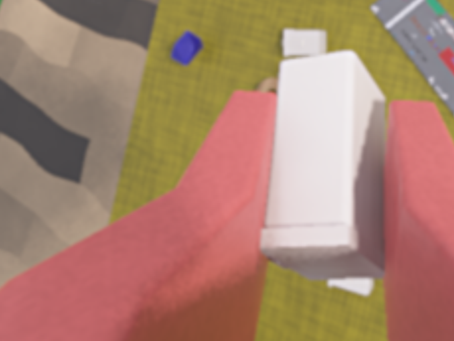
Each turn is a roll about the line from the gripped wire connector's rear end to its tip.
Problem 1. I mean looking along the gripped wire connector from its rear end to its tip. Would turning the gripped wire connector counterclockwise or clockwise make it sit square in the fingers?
clockwise
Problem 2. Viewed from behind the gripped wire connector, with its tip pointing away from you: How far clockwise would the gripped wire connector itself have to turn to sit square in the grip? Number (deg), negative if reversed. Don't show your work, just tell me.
21.8
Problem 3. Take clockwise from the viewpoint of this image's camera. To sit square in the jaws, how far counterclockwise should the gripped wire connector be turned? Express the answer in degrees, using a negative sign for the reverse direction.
-21.8
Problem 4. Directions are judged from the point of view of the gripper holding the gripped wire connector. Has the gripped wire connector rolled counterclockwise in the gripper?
yes
